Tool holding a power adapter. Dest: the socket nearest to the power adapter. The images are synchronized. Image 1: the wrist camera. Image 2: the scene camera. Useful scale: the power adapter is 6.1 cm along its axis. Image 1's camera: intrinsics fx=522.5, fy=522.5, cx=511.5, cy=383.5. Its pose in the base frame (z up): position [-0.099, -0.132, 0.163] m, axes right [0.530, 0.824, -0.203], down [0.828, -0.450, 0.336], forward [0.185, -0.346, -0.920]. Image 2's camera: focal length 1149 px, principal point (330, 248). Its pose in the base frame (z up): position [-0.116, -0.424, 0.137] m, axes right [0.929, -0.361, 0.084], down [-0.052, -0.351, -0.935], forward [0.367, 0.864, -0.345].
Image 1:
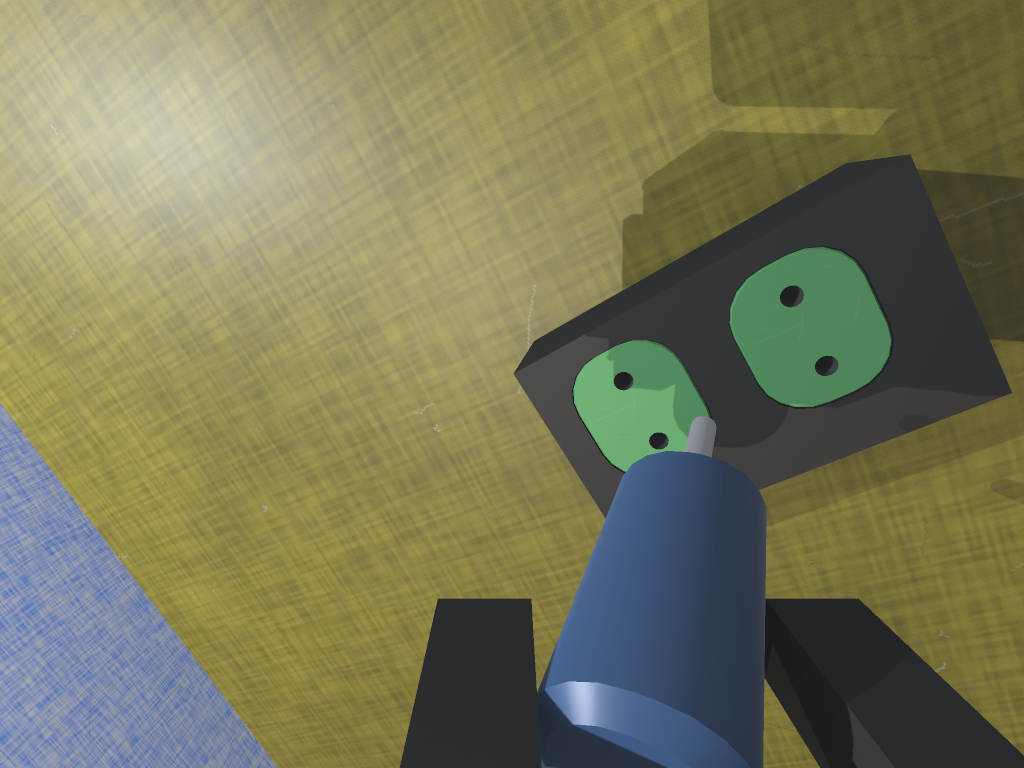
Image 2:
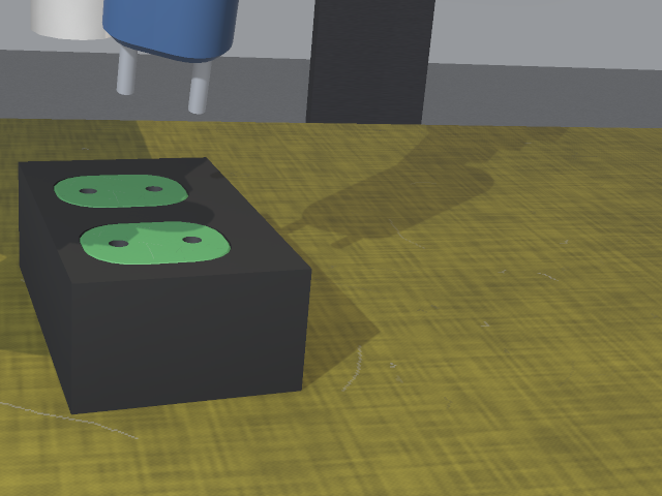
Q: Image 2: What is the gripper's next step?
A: Tilt the power adapter's back end 4° left and 14° away from the camera, pivoting on its tip. Roll it 32° counterclockwise, as seen from its back end. Shift the power adapter 10.3 mm towards the camera. Then push it straight in.

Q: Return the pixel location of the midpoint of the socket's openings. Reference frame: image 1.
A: (641, 411)

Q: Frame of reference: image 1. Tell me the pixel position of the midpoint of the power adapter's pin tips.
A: (698, 466)

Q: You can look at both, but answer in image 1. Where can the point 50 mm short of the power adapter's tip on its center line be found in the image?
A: (650, 707)

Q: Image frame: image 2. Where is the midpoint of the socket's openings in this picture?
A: (155, 241)

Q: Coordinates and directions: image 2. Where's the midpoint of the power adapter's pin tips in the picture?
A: (160, 102)

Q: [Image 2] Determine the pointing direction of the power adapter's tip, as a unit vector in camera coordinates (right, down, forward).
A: [-0.18, 0.82, 0.55]

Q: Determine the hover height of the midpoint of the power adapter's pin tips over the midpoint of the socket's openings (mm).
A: 33.8 mm

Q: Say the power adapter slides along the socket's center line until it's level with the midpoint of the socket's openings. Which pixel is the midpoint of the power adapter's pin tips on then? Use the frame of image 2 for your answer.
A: (156, 228)

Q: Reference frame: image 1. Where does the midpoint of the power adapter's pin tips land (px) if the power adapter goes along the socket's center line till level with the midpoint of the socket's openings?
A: (681, 402)

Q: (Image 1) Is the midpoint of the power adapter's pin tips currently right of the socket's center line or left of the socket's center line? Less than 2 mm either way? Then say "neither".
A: right

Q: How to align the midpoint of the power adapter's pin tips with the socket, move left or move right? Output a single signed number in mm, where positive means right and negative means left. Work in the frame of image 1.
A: -10.2
